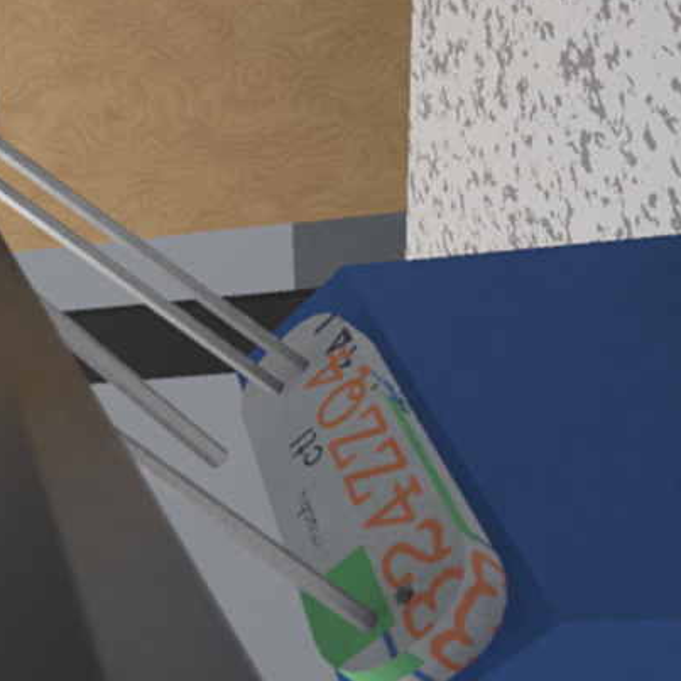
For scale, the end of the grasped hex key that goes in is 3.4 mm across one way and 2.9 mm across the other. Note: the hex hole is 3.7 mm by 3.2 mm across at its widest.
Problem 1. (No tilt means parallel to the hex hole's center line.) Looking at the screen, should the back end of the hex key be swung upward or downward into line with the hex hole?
downward
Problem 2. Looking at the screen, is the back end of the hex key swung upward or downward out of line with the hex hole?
upward
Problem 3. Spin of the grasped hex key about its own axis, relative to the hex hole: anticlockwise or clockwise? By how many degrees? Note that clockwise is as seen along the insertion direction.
0.0°
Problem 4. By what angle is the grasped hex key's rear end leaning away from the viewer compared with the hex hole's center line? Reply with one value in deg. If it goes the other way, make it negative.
-0.4
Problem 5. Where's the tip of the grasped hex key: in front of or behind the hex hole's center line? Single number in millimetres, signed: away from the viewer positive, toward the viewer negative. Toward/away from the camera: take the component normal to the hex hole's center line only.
0.6
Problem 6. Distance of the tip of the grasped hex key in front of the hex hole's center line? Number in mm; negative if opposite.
-0.6
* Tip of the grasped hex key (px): (220, 459)
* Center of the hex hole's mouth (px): (404, 594)
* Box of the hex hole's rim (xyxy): [394, 583, 414, 605]
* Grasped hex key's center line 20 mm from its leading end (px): (116, 372)
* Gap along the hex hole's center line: 33.4 mm
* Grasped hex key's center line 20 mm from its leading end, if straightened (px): (109, 380)
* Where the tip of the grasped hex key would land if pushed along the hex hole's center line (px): (402, 591)
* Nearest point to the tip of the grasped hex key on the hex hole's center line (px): (221, 462)
